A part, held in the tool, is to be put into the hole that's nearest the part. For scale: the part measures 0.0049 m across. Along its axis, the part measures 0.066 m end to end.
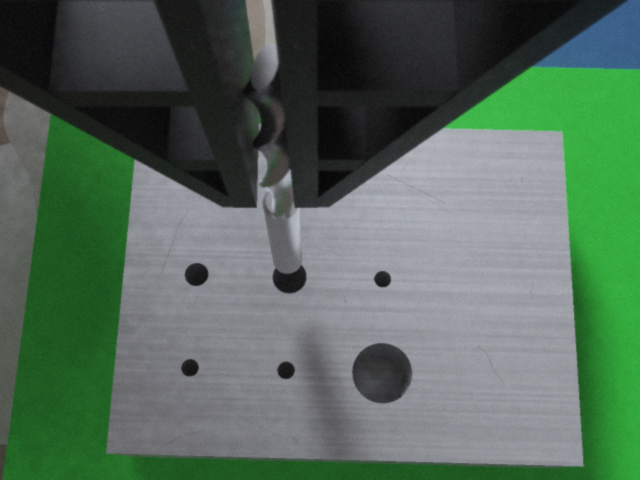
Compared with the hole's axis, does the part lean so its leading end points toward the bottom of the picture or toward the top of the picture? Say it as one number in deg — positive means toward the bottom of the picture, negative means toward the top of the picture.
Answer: 0

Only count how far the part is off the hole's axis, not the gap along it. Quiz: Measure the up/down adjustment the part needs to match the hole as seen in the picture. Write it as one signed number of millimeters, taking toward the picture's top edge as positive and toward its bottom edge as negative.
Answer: -1 mm

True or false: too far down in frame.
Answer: False
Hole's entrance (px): x=289, y=276
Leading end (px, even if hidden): x=287, y=260
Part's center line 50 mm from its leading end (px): x=273, y=140
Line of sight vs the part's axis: 15°
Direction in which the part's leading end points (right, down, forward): [-0.01, 0.29, 0.96]
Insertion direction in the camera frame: [0.00, 0.28, 0.96]

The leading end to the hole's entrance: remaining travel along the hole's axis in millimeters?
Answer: Unclear from nearly end-on: about 1 to 16 mm. A side view would settle it.
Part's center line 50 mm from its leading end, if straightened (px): x=270, y=141
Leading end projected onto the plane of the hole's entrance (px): x=289, y=273
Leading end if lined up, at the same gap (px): x=287, y=263
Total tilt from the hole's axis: 0°
